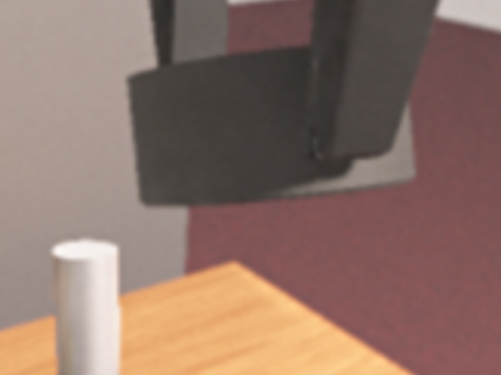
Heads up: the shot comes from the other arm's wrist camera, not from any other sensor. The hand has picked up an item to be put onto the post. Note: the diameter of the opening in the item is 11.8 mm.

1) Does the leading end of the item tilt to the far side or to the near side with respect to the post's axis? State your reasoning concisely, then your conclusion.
If it were straight, the item would be seen about 78° from end-on
It's seen about 87° from end-on
Its tail end leans 87 - 78 = 9° to the far side, so its leading end points to the near side
=> near side

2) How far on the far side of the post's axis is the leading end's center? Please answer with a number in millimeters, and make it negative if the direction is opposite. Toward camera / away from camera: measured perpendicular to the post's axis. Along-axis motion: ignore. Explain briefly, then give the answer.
Leading end at (273, 192), post at (84, 250)
Gap along the axis ≈ 5.6 mm
Pushed straight on, it lands at (272, 225)
Its miss has a component of 26.4 px to the far side
Scale that way ≈ 1.59 px/mm
Offset = 26.4 / 1.59 = 16.6 mm
=> 16.6

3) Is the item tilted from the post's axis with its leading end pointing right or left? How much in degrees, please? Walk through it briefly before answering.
Leading end at (273, 192)
20 mm back along its center line: (261, 71)
If it were straight, that would be at (275, 70)
The difference has a component of 13.1 px left
At about 6.25 px/mm, that's 13.1 / 6.25 = 2.1 mm
Its tail end leans asin(2.1 / 20) = 6° that way, so its leading end points right
=> 6 deg right
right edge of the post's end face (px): (116, 250)
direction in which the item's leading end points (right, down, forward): [0.11, 0.99, 0.04]
